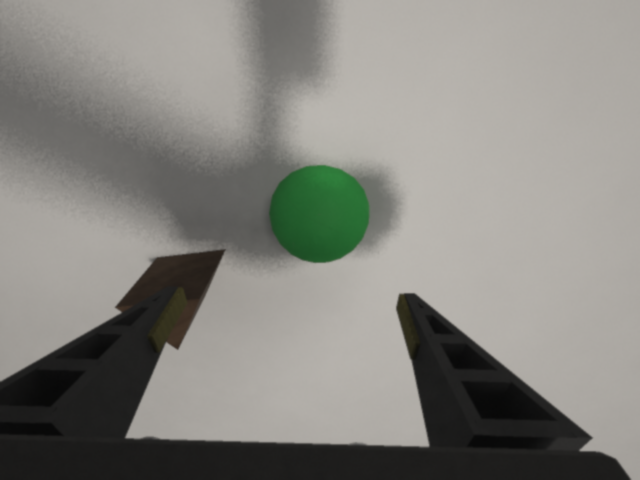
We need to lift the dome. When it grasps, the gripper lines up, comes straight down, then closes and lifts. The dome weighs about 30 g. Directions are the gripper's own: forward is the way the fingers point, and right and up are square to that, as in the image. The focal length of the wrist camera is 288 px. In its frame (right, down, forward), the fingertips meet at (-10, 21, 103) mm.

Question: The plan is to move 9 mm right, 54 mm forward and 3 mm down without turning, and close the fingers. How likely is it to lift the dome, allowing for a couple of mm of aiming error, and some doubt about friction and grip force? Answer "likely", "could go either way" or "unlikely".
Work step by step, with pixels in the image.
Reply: Open fingertips: (247, 228) and (392, 231)
Their height above the table: 19 mm
Way in: clear.
The fingers overlap it by 10 mm from their tips.
They meet a corner or a slope.
That's too steep for friction to hold.
Answer: unlikely

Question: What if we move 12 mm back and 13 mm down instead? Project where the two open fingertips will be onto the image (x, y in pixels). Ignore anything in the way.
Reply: (180, 346) and (397, 352)

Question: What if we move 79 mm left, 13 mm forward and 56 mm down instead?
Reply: (63, 356) and (215, 360)
